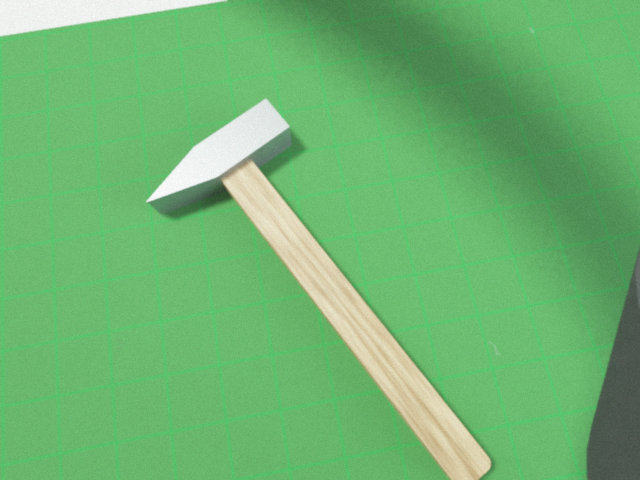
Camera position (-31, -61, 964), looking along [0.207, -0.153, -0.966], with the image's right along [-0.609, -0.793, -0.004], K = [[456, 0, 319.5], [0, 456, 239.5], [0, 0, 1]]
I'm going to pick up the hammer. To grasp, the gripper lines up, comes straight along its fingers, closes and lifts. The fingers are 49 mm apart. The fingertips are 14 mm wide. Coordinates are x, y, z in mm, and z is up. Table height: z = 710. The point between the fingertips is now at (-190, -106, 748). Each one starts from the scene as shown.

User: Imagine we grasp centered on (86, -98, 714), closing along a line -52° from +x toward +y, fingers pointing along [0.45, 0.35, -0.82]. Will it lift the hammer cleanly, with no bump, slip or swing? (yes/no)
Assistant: no

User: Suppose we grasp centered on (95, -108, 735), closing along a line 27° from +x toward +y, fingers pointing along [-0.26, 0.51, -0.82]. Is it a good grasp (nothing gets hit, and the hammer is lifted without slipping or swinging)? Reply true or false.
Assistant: false

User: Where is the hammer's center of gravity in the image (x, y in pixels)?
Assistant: (244, 175)
